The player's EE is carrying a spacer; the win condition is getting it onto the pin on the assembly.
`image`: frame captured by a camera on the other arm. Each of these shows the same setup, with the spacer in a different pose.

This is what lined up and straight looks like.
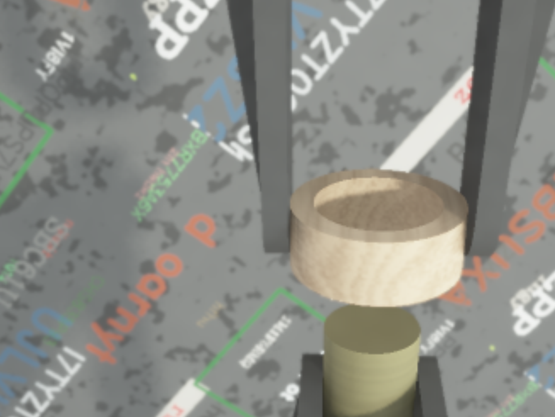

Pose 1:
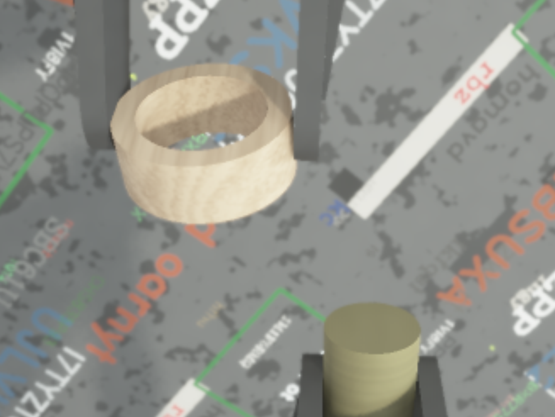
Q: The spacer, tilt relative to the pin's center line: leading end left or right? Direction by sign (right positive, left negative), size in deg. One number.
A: 3

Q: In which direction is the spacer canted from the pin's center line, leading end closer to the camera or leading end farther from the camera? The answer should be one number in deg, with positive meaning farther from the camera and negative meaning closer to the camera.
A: 15
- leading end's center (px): (210, 169)
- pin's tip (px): (372, 326)
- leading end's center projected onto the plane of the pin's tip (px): (219, 304)
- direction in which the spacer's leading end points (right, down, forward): [0.05, 0.68, 0.73]

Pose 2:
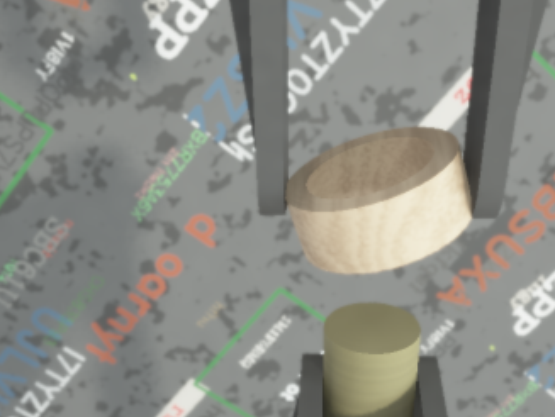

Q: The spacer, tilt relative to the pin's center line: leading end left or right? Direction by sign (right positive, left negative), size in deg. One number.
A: 18
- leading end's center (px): (387, 227)
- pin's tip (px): (372, 326)
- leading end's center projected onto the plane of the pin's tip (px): (381, 324)
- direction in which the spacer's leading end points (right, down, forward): [0.30, 0.81, 0.50]

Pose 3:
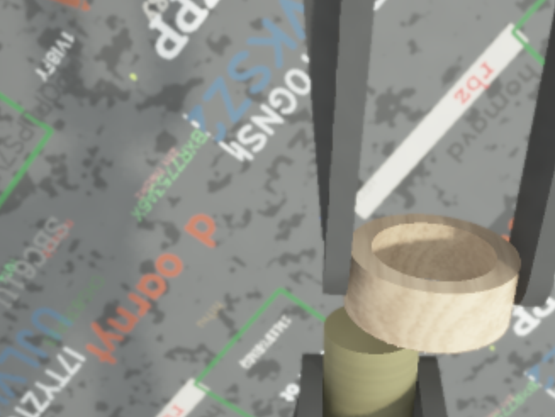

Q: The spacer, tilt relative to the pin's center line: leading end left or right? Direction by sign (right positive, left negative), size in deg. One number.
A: -3
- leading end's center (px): (425, 307)
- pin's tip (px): (372, 326)
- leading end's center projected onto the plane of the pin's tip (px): (423, 326)
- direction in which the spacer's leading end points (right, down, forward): [-0.05, 0.84, 0.53]
